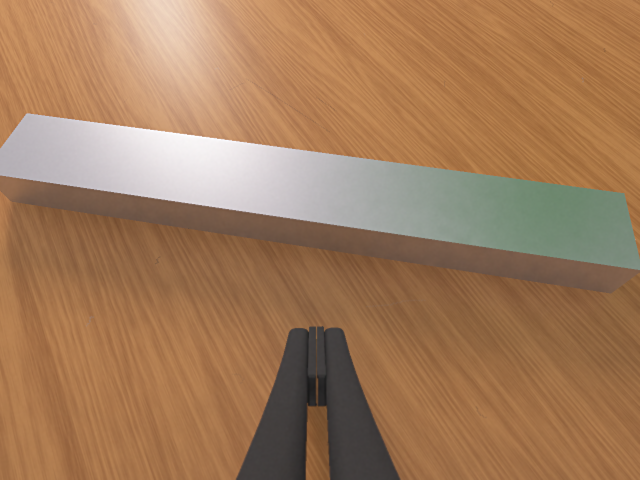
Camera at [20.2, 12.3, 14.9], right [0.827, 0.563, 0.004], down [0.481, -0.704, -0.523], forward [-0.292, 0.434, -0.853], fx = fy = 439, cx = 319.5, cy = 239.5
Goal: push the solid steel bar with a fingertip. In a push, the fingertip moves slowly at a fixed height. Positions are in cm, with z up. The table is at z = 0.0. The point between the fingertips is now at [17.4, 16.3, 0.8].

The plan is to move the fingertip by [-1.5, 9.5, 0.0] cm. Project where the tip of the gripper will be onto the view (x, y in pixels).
[412, 145]

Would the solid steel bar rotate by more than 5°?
Yes

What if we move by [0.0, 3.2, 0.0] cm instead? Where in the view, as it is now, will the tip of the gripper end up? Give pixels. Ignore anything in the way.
[365, 268]

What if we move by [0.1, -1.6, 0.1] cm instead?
[289, 379]

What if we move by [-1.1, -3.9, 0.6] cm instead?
[209, 418]
